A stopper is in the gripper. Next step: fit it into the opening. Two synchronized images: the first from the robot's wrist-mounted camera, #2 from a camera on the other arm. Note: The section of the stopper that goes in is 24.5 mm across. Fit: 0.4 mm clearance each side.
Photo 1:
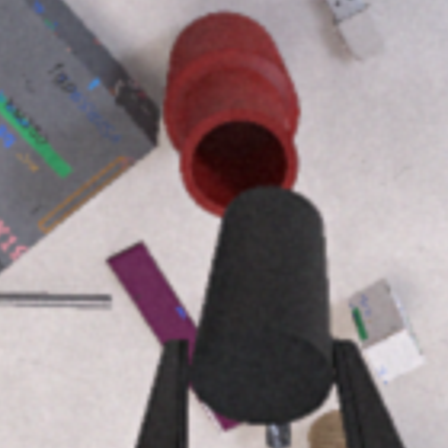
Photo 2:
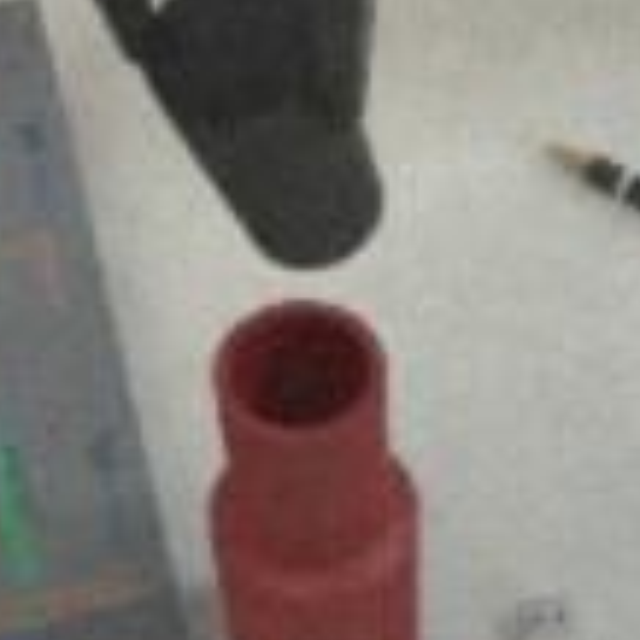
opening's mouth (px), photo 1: [239, 166]
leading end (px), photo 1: [272, 229]
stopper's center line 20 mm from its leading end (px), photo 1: [267, 291]
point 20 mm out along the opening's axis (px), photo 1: [243, 194]
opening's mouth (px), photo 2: [299, 369]
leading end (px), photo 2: [314, 207]
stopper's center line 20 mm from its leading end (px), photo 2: [279, 137]
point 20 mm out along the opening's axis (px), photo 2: [292, 299]
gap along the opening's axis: 43.8 mm
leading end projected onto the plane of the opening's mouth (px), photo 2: [327, 373]
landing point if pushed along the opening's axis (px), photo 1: [258, 161]

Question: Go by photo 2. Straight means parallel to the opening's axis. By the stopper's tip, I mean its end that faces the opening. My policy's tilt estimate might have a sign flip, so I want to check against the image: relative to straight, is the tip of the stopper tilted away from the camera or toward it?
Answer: The tip is tilted away from the camera.

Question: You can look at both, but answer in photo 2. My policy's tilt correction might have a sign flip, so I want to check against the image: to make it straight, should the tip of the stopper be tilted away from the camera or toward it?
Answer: The tip should be tilted toward the camera.

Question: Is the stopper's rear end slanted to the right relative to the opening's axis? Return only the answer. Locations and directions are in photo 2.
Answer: no

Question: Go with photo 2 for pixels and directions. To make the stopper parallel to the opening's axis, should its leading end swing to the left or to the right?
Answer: left

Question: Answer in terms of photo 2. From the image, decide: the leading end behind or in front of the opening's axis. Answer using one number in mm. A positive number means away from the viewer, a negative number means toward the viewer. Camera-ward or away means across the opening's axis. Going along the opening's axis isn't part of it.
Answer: -1.2

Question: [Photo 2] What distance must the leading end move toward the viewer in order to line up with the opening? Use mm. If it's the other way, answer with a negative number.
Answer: -1.2

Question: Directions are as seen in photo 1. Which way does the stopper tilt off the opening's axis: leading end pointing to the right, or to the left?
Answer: right

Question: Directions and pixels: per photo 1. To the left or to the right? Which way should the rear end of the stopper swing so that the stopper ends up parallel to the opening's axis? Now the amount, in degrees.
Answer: 9° right

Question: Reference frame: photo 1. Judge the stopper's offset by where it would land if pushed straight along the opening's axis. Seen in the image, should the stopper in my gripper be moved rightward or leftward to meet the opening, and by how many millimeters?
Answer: Leftward, 5.1 mm

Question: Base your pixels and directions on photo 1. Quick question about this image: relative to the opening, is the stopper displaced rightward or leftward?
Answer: It's displaced rightward.

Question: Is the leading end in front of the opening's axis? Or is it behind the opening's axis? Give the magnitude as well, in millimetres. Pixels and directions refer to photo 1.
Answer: 0.5 mm in front

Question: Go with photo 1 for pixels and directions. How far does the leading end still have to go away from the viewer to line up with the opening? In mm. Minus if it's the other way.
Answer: 0.5
